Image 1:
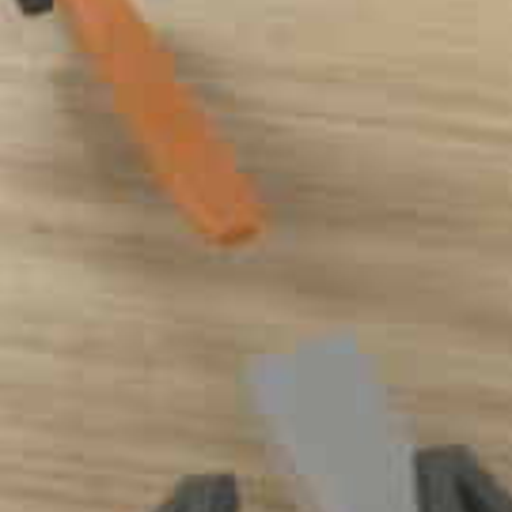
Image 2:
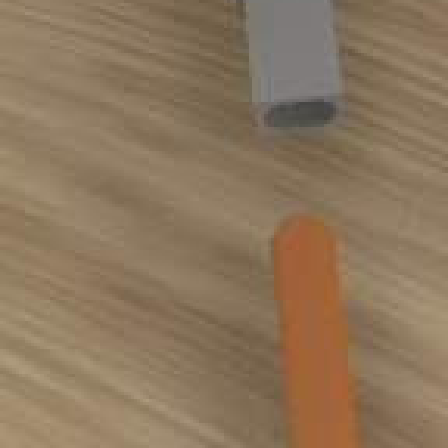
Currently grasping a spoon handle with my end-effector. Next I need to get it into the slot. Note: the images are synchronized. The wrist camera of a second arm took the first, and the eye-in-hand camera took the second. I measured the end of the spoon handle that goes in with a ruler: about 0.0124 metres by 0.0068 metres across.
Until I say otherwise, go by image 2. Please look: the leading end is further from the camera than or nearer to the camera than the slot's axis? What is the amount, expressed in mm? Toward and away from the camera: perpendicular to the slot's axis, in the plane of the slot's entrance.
Nearer, 1.4 mm
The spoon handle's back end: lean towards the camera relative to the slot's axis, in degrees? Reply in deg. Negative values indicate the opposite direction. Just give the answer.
-6
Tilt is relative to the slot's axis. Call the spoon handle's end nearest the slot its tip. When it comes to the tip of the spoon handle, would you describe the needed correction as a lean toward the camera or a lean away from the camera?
Away
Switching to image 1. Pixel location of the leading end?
[238, 236]
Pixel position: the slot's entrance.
[292, 366]
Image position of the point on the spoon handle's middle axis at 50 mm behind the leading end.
[121, 49]
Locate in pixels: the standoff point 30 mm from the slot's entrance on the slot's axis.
[213, 229]
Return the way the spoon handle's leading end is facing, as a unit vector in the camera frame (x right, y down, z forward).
[0.43, 0.75, -0.49]
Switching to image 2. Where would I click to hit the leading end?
[299, 219]
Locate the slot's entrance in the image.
[300, 115]
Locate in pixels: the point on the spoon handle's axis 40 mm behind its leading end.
[320, 416]
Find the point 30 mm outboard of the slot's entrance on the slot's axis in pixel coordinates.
[315, 239]
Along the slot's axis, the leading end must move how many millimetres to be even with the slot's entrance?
25.9 mm
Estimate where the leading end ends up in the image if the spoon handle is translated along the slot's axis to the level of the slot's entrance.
[287, 112]
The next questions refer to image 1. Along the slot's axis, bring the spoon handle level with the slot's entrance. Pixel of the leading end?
[307, 356]
